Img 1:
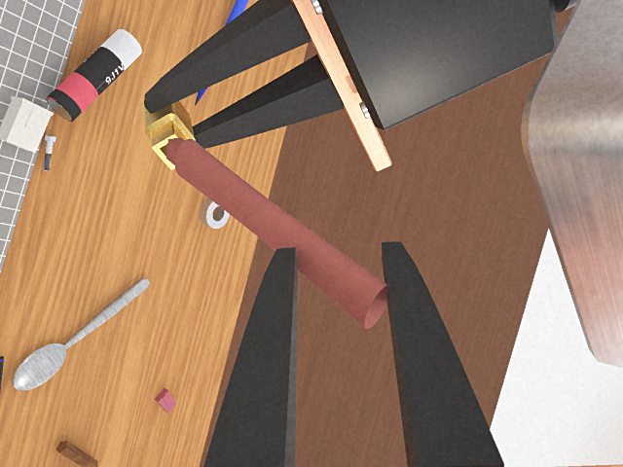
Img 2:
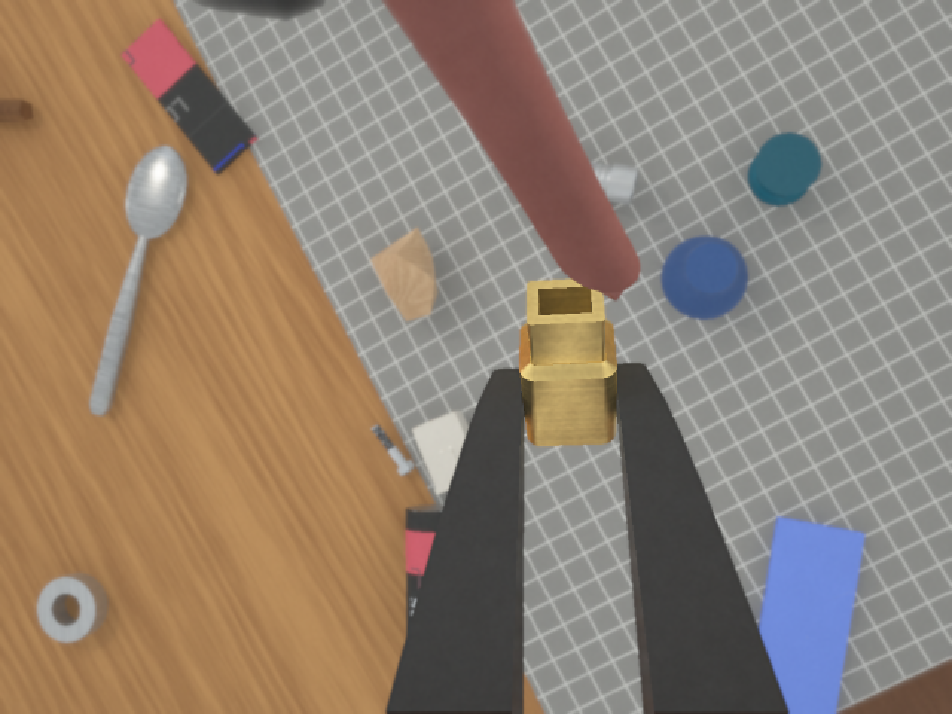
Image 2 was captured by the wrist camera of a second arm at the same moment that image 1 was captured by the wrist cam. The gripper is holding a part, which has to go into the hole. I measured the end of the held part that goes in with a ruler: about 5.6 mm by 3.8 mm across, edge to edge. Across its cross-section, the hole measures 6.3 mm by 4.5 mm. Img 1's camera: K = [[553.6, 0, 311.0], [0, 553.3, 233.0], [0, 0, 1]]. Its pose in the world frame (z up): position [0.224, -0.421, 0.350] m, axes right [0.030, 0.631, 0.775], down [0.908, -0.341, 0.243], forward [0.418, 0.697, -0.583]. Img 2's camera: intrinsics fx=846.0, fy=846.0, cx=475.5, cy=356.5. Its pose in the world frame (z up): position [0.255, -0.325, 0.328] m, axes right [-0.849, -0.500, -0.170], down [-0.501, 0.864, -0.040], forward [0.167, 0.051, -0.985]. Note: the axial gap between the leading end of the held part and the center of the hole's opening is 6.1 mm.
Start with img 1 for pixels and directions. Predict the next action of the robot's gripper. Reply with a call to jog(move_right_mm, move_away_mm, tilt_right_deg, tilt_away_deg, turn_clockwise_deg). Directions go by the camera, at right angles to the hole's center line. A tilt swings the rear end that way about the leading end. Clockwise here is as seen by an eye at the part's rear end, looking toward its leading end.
jog(-0.2, 5.5, -28, -1, -43)
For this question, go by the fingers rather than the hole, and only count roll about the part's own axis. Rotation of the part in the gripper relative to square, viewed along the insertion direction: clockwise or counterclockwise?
Clockwise
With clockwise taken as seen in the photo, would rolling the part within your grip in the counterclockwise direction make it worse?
No
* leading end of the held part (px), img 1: (173, 147)
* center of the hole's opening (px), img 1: (173, 152)
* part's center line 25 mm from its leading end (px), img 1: (231, 193)
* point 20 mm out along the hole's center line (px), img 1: (180, 196)
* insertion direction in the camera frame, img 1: [-0.26, -0.65, 0.71]
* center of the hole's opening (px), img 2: (564, 300)
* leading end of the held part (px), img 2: (606, 276)
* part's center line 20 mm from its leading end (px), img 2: (562, 199)
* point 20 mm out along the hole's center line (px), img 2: (558, 162)
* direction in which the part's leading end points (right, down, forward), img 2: [0.34, 0.26, 0.90]
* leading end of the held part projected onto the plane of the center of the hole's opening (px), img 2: (606, 314)
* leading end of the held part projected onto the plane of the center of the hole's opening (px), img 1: (171, 135)
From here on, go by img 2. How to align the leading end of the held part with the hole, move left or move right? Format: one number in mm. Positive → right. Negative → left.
-4.8
